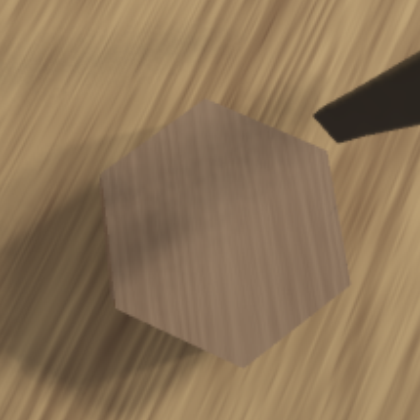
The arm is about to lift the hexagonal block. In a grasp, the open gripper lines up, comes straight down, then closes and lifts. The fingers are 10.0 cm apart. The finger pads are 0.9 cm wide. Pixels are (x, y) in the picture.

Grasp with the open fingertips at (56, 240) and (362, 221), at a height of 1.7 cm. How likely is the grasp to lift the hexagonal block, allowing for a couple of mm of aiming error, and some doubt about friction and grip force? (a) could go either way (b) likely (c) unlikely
b
